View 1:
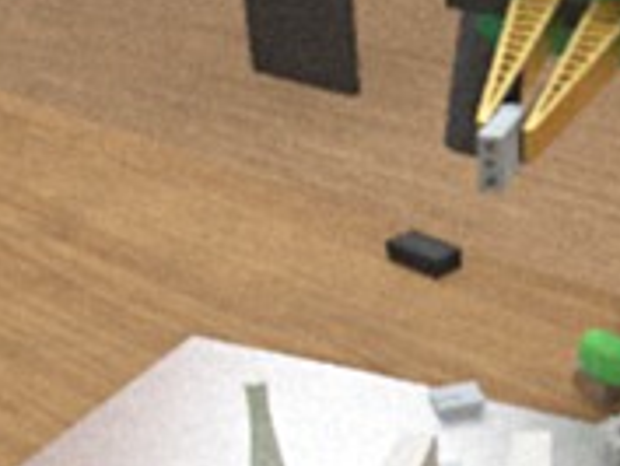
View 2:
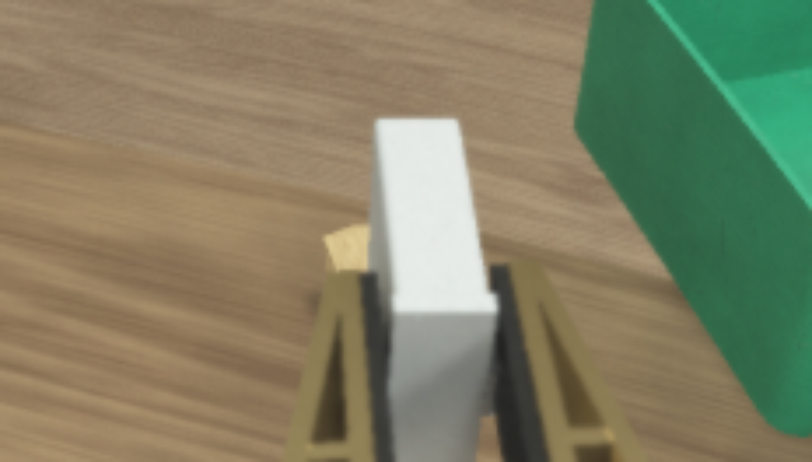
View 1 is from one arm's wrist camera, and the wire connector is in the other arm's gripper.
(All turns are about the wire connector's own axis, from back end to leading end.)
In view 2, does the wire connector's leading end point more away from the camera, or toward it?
Away

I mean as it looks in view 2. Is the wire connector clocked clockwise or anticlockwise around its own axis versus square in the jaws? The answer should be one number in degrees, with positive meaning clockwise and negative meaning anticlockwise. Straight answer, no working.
4
